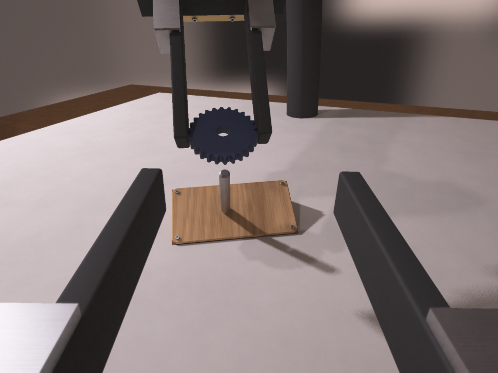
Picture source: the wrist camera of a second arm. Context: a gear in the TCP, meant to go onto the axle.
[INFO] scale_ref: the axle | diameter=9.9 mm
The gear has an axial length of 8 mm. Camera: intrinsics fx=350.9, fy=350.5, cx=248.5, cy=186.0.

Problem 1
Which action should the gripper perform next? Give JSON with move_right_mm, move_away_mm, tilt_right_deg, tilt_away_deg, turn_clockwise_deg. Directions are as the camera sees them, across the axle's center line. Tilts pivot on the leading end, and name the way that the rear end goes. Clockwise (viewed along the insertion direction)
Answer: {"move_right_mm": 0.0, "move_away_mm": 0.0, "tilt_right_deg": 0, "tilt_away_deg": 0, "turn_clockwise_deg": 0}
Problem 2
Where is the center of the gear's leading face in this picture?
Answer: (223, 138)
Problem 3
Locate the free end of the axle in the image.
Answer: (224, 172)
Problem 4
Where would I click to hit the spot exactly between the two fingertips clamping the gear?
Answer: (223, 141)
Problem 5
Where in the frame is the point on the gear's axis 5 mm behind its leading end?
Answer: (223, 133)
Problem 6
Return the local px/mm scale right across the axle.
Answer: 1.1
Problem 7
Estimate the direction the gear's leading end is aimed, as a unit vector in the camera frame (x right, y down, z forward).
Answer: [-0.04, 0.57, 0.82]
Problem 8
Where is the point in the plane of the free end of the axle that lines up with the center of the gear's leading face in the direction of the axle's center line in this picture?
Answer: (224, 172)
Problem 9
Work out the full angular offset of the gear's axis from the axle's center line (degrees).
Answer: 0°
